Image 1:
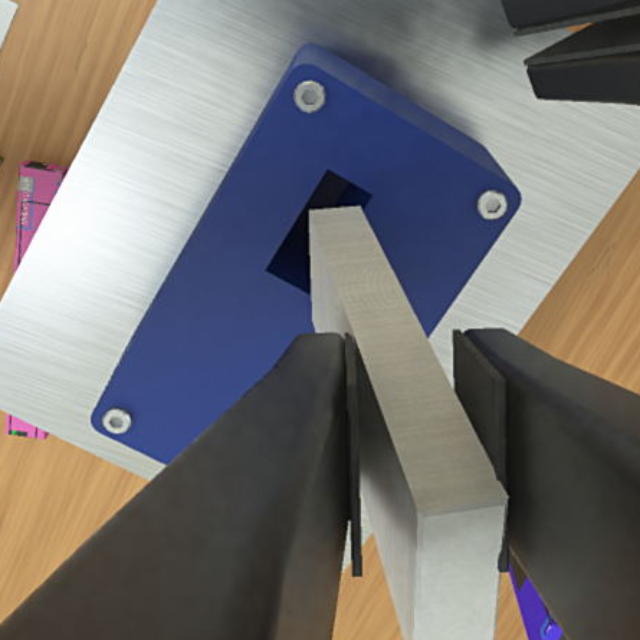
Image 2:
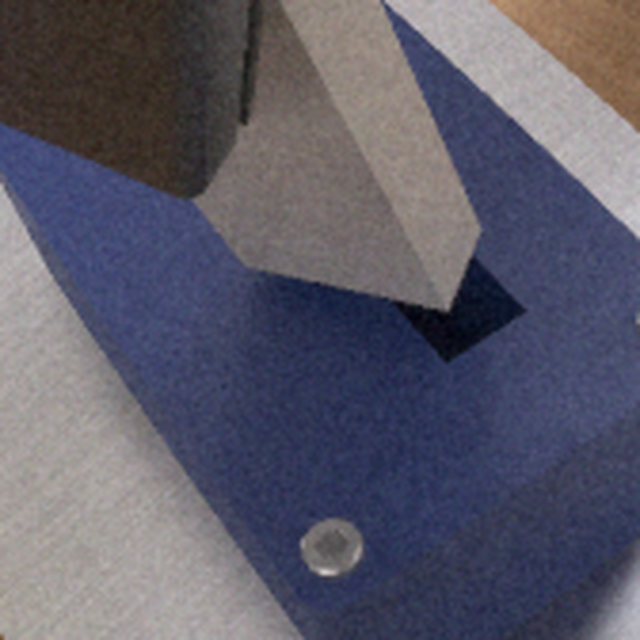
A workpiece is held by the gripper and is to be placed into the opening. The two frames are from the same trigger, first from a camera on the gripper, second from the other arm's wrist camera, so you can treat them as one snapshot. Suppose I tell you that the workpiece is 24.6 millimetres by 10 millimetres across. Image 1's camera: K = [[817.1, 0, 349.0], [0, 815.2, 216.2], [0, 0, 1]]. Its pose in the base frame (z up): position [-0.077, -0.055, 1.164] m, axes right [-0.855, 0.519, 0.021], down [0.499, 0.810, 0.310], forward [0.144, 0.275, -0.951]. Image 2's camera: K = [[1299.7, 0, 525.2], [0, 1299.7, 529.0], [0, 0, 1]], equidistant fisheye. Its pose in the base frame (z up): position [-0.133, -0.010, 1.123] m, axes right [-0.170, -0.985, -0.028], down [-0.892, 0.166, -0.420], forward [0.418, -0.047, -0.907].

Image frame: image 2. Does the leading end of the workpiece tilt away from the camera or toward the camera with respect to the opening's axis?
away
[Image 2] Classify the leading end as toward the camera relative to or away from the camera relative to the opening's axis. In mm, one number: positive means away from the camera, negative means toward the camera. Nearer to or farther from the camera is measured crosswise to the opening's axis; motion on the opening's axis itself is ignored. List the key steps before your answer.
Image 2: leading end at (361, 250), opening at (419, 263)
Image 1: leading end at (335, 263), opening at (318, 233)
Let g be the gap along the axis, d the offset away from image 2's camera, and s the offset to the right in image 2
s ≈ -5.9 mm
In image 2 it looks 2.4 mm out along the axis: 0.6 g + 0.8 d + 0.03 s = 2.4
In image 1 it looks 3.6 mm across the axis (right is positive): -0.8 d - 0.59 s = 3.6
Solving: g = 4.5 mm, d = -0.1 mm
So: -0.1
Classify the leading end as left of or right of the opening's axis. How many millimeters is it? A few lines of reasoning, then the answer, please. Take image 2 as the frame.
Leading end at (361, 250), opening at (419, 263)
Gap along the axis ≈ 4.5 mm
Pushed straight in, it lands at (367, 274)
Its miss has a component of 53.5 px left
Scale that way ≈ 9.09 px/mm
Offset = 53.5 / 9.09 = 5.9 mm
So: left, 5.9 mm
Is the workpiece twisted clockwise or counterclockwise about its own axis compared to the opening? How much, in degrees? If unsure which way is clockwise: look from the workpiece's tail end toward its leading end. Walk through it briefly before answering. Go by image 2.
Across its leading end, its midline runs from (346, 286) to (377, 215)
Matched to the opening, that would run from (328, 276) to (394, 224)
So it's rolled about 32° counterclockwise
So: counterclockwise, 32°
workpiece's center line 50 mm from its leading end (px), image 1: (395, 421)
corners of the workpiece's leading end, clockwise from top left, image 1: (311, 211), (356, 207), (357, 312), (314, 316)
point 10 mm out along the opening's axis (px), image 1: (317, 250)
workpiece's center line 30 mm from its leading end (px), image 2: (261, 85)
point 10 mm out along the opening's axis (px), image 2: (410, 206)
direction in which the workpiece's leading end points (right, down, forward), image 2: [0.19, 0.30, 0.93]
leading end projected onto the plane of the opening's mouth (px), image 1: (335, 255)
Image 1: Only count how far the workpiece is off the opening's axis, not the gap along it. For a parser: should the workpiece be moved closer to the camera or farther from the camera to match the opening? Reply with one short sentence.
It should be moved closer to the camera.
